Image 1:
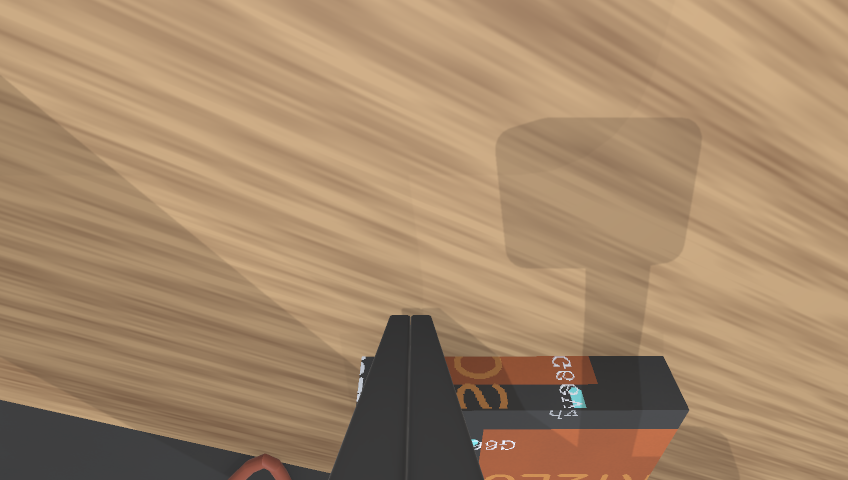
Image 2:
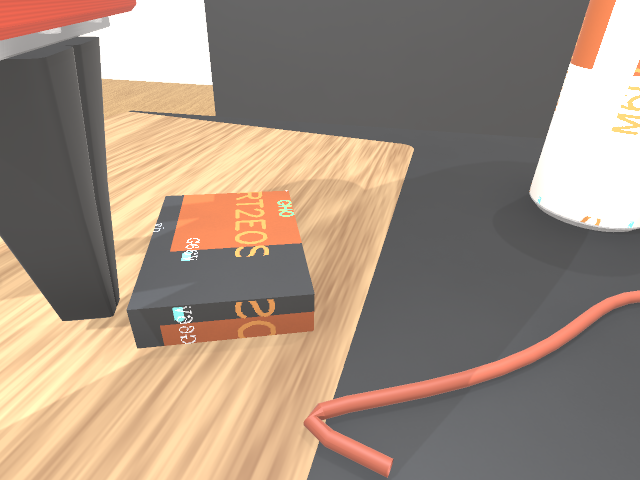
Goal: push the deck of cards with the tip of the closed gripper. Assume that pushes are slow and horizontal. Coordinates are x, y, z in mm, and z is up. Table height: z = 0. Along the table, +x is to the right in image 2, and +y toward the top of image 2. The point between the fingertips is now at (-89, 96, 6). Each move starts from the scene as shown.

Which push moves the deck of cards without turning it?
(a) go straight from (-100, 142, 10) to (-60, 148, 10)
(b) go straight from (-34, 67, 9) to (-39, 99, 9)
(b)

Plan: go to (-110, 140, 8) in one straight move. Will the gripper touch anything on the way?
No.

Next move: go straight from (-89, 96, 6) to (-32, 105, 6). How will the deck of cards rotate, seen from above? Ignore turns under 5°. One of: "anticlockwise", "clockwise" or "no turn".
anticlockwise

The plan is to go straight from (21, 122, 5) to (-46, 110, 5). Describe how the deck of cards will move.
It slides, and turns clockwise by about 35° (seen from above).

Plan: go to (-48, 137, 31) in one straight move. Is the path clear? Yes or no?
No

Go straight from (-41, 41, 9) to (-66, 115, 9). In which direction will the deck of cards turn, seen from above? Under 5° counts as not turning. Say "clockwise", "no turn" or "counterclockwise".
clockwise

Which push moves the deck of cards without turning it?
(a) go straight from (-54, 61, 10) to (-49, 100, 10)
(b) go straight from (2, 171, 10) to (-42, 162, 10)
(a)
